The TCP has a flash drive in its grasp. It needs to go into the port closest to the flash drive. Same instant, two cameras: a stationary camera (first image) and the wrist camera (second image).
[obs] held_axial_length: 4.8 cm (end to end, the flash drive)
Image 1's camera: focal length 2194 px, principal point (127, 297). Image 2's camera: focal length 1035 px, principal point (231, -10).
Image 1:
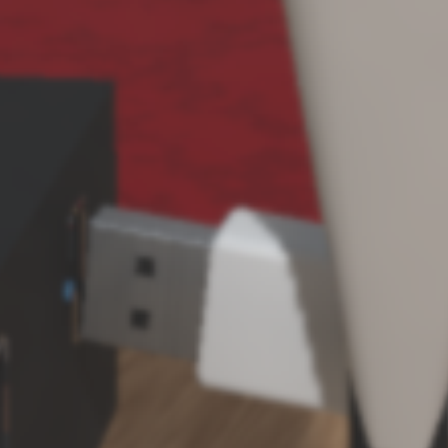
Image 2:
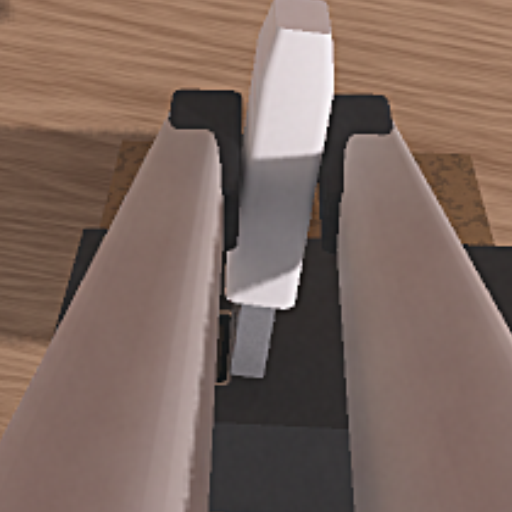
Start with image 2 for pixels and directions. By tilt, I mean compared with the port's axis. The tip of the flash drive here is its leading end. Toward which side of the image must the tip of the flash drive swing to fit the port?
Right

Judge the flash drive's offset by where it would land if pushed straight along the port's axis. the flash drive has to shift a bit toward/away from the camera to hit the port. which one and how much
away, 2.1 mm

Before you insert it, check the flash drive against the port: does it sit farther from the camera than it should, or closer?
Closer

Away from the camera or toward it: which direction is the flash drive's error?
Toward the camera.

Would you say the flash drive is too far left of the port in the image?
No

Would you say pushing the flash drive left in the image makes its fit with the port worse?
No

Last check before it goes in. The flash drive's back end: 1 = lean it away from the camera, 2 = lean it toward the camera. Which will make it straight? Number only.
2

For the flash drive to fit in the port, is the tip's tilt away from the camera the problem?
No
